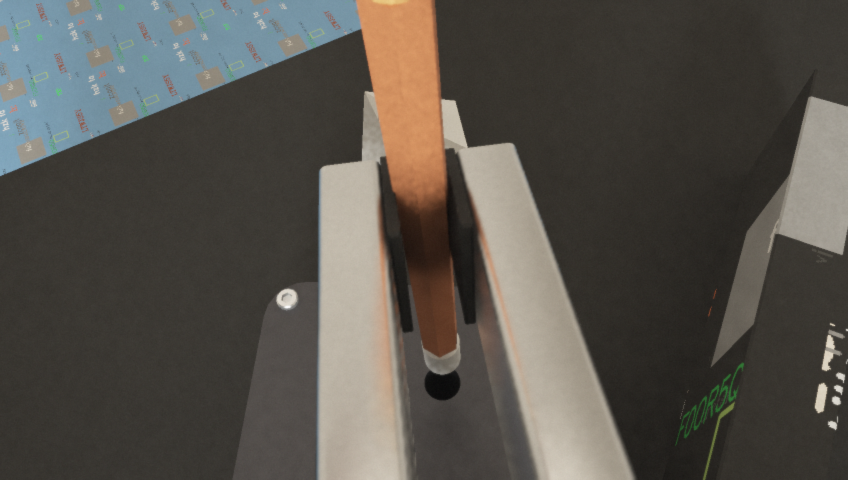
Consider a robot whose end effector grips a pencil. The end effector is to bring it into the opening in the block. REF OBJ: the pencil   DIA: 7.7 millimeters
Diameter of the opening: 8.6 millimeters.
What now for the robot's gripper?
It's lined up and straight, so guide it straight in.
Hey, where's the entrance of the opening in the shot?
[442, 382]
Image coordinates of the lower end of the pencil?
[442, 358]
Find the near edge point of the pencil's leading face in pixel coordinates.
[443, 371]
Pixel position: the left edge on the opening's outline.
[424, 383]
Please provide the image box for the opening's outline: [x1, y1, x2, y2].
[424, 365, 460, 400]
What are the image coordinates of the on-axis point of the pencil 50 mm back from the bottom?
[427, 242]
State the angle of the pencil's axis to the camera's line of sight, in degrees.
20.3°
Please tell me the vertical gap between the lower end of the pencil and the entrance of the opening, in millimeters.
16.2 mm
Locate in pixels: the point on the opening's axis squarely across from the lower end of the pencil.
[441, 358]
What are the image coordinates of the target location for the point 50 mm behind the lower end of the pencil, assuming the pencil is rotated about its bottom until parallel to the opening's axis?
[437, 242]
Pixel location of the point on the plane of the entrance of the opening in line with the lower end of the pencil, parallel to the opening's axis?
[443, 382]
